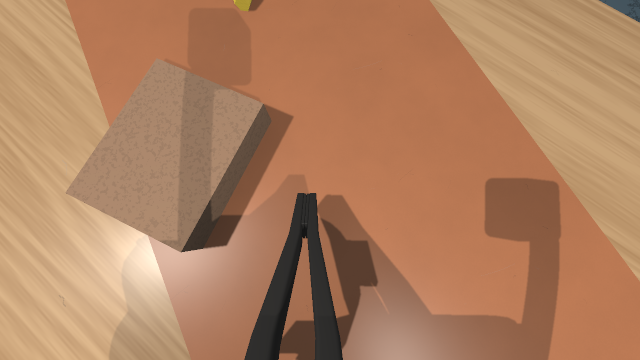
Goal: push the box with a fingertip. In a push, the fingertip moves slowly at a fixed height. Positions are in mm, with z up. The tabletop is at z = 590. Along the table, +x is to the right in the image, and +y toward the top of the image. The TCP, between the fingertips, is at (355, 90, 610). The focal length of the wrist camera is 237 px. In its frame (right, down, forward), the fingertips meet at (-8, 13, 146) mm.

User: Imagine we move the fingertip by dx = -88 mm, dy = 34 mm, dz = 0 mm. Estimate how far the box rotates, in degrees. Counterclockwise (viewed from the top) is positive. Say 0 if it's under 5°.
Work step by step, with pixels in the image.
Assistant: The push goes from (307, 200) to (171, 148).
In the image, it goes mostly left.
The center of mass is at (179, 153). Projected to the push's height, it's at (172, 149).
The push's line passes through the center of mass.
Pushing left, through the center of mass, slides it with almost no turn.
Answer: 0
